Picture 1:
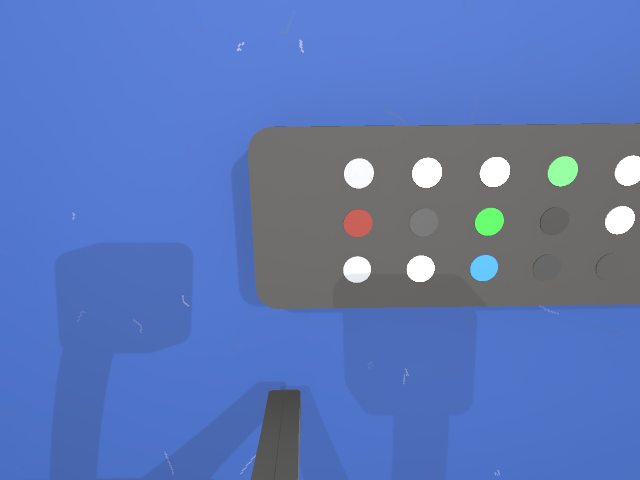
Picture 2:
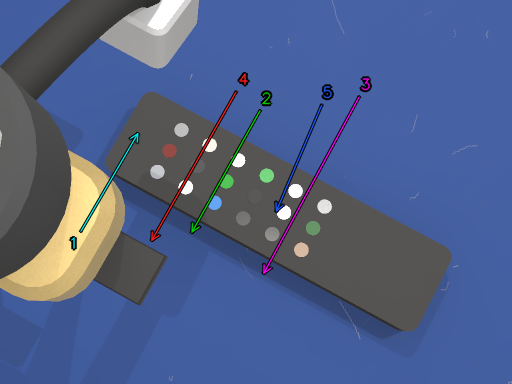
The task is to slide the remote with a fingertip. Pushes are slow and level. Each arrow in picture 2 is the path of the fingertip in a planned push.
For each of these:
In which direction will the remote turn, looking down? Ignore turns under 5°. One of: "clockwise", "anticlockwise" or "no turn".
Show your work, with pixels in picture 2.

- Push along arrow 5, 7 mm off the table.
Center of mass: (276, 211)
Path: (321, 105) to (276, 210)
The line of the push goes through the center of mass.
That leaves almost no lever to turn it.
Answer: no turn
